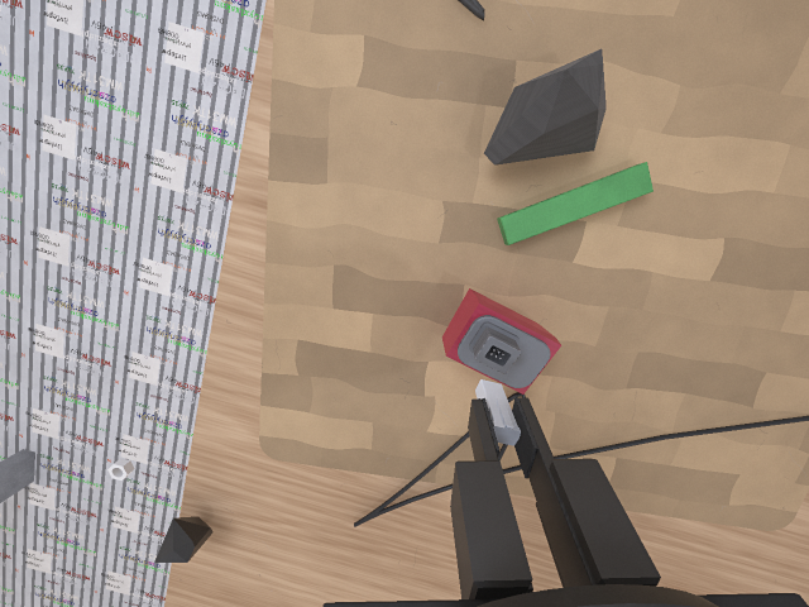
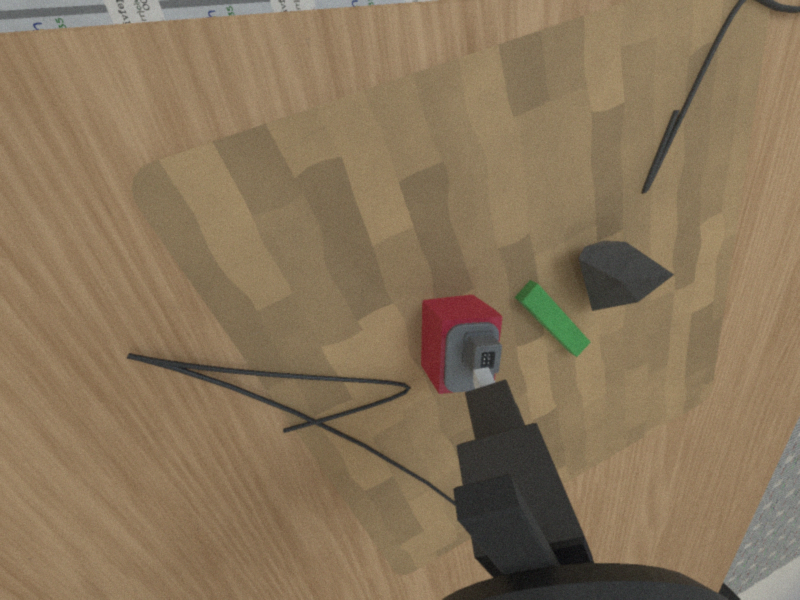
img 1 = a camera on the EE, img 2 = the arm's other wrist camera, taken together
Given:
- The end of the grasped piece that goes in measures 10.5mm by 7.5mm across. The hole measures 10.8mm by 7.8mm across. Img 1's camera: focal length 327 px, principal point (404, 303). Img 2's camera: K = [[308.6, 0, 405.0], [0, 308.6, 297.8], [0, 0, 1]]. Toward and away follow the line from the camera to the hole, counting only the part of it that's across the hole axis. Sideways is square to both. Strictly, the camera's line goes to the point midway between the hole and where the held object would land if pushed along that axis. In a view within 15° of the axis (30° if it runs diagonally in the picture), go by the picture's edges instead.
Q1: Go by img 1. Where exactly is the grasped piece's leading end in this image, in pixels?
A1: (488, 387)
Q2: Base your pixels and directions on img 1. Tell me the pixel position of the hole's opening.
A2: (497, 355)
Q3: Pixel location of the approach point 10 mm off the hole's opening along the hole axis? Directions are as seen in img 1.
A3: (501, 366)
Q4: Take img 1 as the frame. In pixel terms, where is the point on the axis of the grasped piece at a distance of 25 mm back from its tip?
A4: (502, 431)
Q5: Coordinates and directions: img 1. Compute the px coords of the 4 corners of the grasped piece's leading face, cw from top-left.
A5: (480, 378), (502, 383), (495, 395), (474, 390)
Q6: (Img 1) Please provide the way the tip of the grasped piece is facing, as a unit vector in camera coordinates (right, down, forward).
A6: [0.00, -0.46, 0.89]
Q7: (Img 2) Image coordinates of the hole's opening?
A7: (487, 360)
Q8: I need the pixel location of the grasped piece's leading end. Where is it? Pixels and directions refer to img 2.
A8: (481, 376)
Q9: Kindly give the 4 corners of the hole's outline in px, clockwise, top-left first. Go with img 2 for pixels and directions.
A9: (481, 352), (495, 351), (493, 368), (480, 369)
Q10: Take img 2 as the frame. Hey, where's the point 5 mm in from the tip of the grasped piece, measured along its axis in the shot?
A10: (484, 383)
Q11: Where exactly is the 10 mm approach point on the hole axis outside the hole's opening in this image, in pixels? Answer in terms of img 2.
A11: (495, 371)
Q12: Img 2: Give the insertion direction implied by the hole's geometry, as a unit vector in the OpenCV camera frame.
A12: [-0.15, -0.35, 0.92]
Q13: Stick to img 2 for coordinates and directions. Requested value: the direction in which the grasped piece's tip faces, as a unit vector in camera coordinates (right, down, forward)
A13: [-0.08, -0.50, 0.86]
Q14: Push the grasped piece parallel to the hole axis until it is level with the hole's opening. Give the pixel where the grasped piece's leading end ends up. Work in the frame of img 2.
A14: (470, 359)
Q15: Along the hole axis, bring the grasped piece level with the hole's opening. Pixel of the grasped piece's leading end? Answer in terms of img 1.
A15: (484, 369)
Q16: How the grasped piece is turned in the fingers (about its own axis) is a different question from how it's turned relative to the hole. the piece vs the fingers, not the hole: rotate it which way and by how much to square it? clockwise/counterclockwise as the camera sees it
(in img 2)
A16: counterclockwise, 17.7°
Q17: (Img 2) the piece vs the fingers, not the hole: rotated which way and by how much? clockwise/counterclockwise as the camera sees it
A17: clockwise, 17.7°
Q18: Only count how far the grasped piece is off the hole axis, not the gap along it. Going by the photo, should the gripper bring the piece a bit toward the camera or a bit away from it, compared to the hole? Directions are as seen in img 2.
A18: A bit away from the camera, 7.1 mm.
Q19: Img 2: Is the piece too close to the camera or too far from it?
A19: Too close
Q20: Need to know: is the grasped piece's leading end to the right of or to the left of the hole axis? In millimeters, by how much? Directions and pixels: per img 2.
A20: left, 7.3 mm
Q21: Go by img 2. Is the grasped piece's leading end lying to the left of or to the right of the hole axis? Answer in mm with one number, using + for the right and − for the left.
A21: -7.3
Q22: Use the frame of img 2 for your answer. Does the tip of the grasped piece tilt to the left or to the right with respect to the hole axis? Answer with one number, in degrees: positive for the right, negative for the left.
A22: 8.2
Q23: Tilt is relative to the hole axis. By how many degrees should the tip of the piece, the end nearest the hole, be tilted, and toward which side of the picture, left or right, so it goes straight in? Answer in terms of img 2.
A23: 8.2° to the left
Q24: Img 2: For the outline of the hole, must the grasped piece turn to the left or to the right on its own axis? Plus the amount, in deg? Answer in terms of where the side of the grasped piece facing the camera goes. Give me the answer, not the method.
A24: right, 9.0 degrees
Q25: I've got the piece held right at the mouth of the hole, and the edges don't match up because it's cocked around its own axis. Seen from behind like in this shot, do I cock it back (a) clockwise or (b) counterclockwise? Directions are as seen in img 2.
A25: a
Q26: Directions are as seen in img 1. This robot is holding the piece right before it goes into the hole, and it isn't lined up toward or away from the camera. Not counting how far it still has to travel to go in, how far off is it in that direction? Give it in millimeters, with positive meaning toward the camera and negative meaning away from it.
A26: -5.9 mm
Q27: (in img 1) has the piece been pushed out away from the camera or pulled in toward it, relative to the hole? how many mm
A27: pushed out away from the camera, 5.9 mm
